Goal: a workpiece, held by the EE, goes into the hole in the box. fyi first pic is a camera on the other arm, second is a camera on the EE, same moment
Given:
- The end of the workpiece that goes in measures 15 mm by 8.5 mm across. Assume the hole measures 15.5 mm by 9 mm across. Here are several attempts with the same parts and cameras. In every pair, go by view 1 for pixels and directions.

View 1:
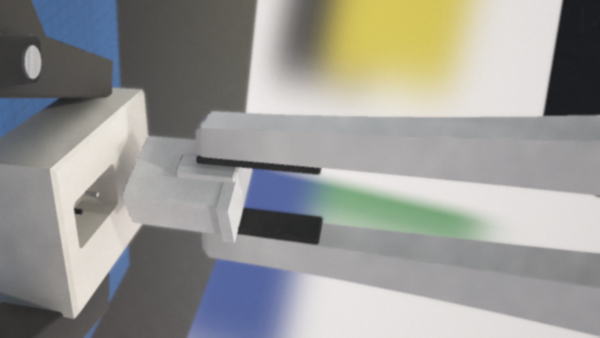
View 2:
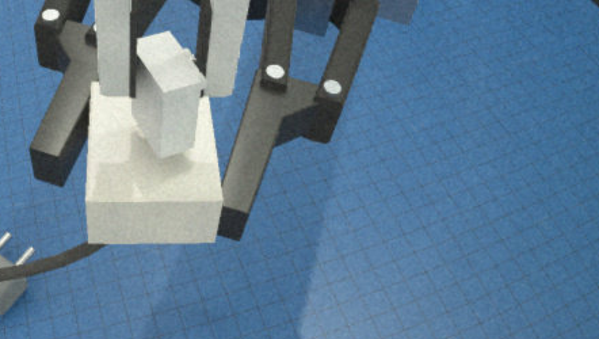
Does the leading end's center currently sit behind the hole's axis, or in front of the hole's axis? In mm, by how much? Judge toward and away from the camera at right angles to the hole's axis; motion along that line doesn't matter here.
Behind, 7.9 mm

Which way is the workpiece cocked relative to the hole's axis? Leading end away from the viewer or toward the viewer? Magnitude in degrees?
0°

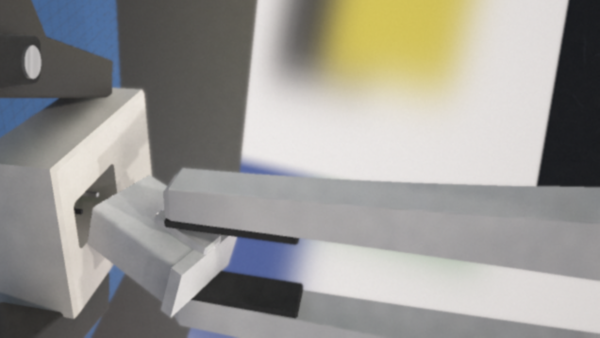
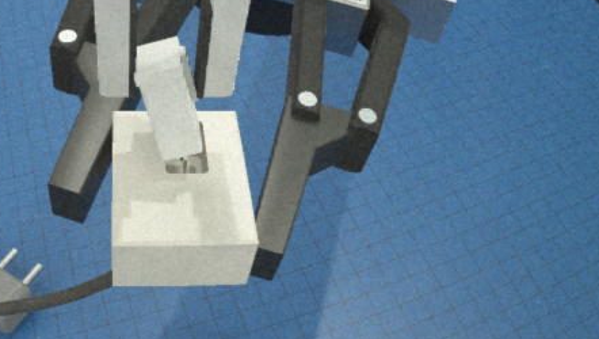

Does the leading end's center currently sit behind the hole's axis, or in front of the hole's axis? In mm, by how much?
Behind, 1.8 mm

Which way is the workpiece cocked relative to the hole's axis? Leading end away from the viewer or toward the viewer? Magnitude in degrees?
Away, 6°

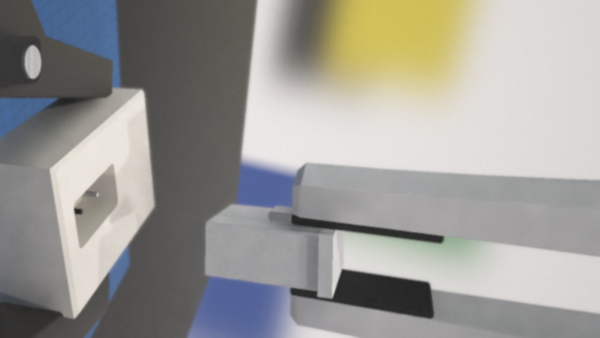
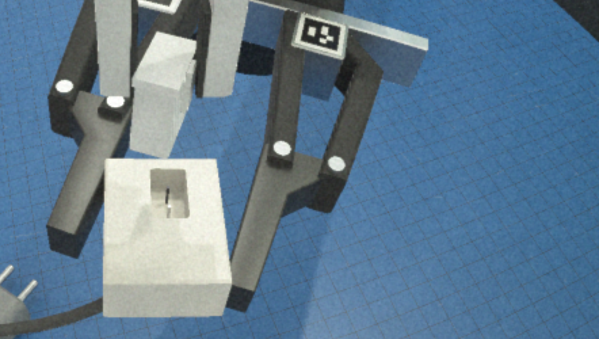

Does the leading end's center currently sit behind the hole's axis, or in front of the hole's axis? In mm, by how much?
Behind, 3.0 mm

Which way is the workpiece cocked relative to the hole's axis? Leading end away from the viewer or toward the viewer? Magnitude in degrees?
Away, 3°
